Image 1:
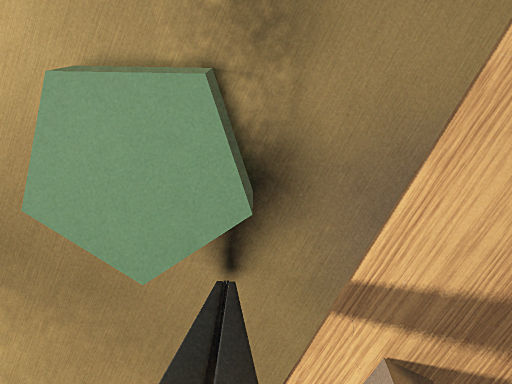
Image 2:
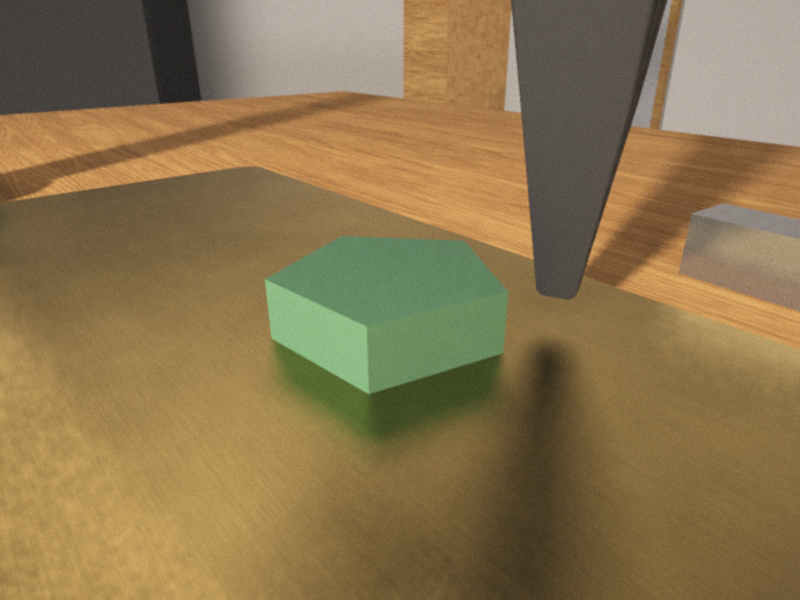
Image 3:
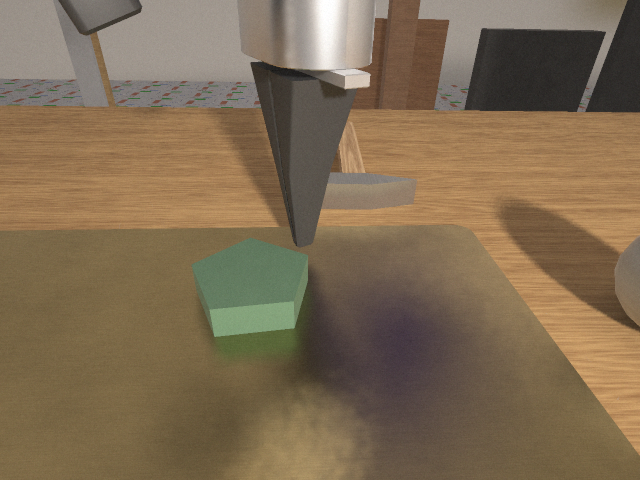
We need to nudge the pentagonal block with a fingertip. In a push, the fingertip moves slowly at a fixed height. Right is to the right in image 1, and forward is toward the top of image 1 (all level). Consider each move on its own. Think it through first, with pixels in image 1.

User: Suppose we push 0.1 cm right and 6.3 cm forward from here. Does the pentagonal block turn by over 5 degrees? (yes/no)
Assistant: Center of mass: (142, 167)
Path: (226, 293) to (224, 120)
Looking along the push, its line passes 2.7 cm right of the center of mass.
Pushing on the right turns it counterclockwise.
Answer: yes

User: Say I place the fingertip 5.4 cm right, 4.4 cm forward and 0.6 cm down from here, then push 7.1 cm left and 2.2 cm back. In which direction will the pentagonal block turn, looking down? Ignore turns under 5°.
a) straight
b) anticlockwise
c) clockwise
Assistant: Center of mass: (142, 167)
Path: (383, 173) to (179, 230)
Looking along the push, its line passes 2.7 cm left of the center of mass.
Pushing on the left turns it clockwise.
Answer: c

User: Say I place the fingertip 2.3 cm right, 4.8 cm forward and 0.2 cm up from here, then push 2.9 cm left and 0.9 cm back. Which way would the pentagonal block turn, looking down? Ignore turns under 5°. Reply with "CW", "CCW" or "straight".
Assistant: Center of mass: (142, 167)
Path: (294, 168) to (204, 194)
Looking along the push, its line passes 1.4 cm left of the center of mass.
Pushing on the left turns it clockwise.
Answer: CW
